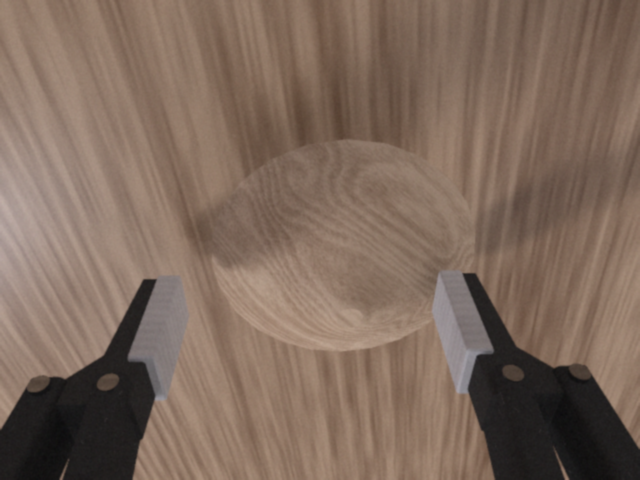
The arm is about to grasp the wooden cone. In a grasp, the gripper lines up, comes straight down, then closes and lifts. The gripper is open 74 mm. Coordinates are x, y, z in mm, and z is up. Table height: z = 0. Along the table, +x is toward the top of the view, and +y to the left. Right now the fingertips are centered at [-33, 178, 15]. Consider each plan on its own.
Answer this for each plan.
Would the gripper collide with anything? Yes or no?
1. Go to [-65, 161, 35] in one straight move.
No
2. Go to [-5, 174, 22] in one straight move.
No
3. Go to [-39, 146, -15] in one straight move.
Yes
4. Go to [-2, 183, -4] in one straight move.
Yes
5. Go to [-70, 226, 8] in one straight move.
Yes
